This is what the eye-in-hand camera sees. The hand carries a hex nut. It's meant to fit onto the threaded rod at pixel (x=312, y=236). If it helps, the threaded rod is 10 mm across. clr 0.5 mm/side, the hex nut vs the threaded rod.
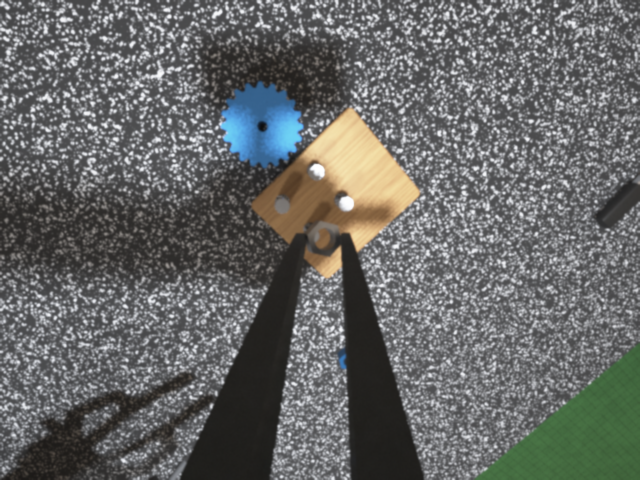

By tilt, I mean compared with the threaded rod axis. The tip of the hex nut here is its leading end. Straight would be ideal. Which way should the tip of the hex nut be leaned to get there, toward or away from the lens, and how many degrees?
Toward the lens, 7°
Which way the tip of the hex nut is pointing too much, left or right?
It points too much to the left.
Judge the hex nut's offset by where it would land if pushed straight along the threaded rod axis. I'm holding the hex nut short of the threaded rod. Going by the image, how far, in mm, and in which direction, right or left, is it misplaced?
4 mm, right
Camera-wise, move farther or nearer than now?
Farther
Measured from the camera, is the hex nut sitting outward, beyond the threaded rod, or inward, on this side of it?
Inward
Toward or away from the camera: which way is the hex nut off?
Toward the camera
